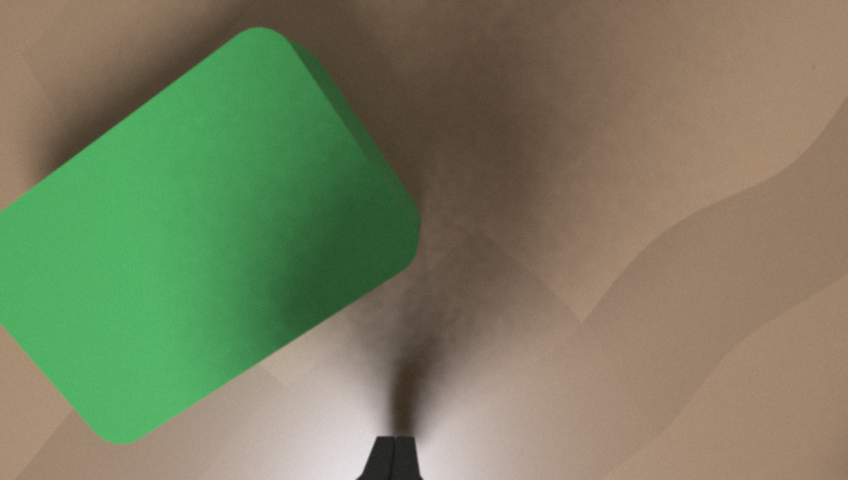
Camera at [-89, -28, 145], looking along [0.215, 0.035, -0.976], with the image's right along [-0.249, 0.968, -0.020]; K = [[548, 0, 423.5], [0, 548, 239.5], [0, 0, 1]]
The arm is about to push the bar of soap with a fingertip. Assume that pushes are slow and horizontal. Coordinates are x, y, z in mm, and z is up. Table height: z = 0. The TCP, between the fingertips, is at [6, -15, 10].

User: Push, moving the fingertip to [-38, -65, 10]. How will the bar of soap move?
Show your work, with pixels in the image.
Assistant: The push goes from [395, 465] to [247, 276].
In the image, it goes mostly up.
The center of mass is at [208, 240]. Projected to the push's height, it's at [214, 237].
The push's line passes through the center of mass.
Pushing up, through the center of mass, slides it with almost no turn.
Answer: It slides along with almost no turn.
